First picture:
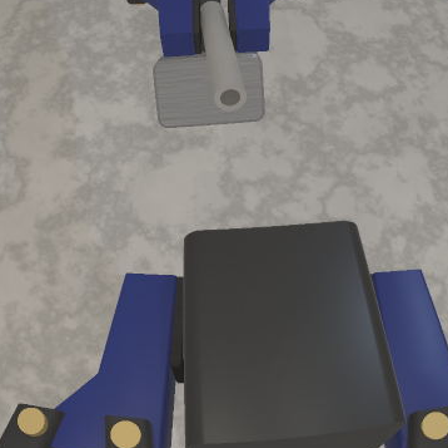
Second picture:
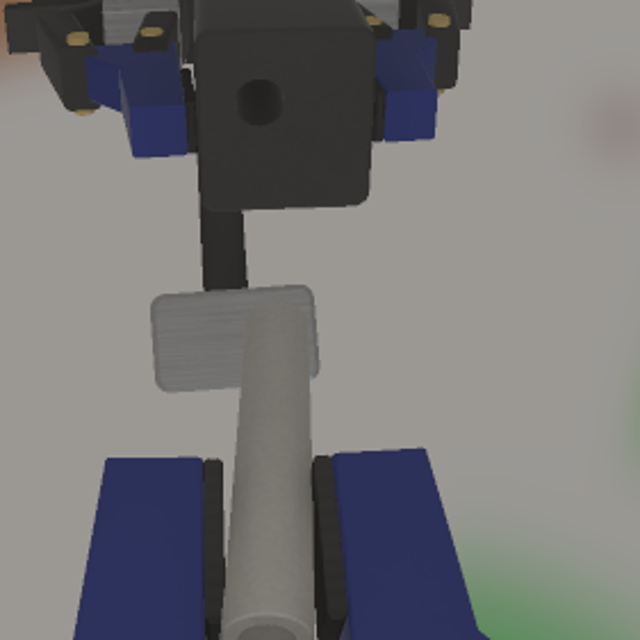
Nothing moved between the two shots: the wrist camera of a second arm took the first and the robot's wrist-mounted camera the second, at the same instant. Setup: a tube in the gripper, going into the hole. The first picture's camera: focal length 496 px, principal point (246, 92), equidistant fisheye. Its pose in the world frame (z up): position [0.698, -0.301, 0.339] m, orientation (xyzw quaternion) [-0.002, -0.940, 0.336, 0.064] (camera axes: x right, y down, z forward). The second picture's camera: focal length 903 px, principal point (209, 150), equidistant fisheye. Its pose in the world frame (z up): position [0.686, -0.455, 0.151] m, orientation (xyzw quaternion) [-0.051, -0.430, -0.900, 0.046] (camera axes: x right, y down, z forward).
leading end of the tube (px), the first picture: (230, 97)
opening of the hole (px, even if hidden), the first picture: (245, 286)
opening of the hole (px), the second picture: (259, 102)
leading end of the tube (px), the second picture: (276, 326)
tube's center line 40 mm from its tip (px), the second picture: (270, 561)
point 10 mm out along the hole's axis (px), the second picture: (263, 127)
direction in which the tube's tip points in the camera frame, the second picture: [0.08, -0.40, 0.91]
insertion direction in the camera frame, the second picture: [-0.01, -0.44, 0.90]
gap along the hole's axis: 46.8 mm
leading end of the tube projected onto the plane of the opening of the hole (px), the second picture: (257, 164)
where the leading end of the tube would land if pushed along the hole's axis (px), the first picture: (243, 256)

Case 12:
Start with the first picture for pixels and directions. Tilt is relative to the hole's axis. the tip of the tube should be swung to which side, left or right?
left

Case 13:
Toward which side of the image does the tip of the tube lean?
Right

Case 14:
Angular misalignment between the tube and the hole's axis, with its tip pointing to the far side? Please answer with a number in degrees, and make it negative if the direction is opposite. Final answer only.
-2

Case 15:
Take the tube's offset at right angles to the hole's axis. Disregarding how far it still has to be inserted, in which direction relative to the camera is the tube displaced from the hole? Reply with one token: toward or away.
toward
